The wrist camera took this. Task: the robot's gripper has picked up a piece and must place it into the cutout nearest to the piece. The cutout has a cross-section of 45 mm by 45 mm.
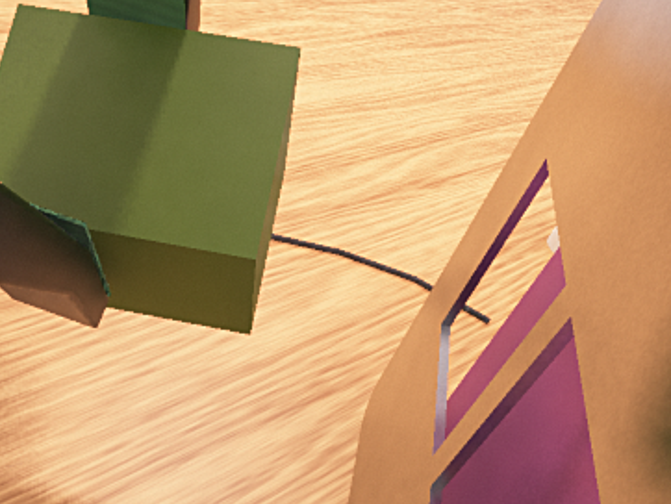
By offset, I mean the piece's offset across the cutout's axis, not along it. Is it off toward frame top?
Yes
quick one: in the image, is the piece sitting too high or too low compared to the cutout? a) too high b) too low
a
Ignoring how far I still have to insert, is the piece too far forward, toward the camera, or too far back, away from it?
It's too far forward.
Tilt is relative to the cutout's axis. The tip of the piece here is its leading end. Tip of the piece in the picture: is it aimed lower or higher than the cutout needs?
higher
